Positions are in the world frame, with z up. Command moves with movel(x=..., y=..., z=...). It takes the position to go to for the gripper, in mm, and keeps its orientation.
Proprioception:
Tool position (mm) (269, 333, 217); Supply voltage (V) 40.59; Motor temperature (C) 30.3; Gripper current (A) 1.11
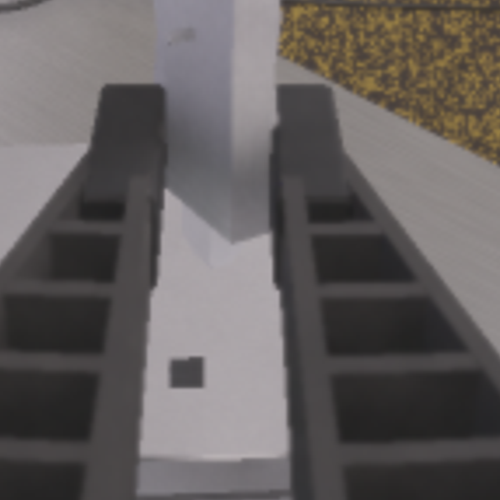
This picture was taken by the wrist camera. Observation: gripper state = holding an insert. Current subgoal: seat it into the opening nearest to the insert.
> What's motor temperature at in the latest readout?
30.3 C
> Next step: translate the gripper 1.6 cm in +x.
movel(x=285, y=333, z=217)
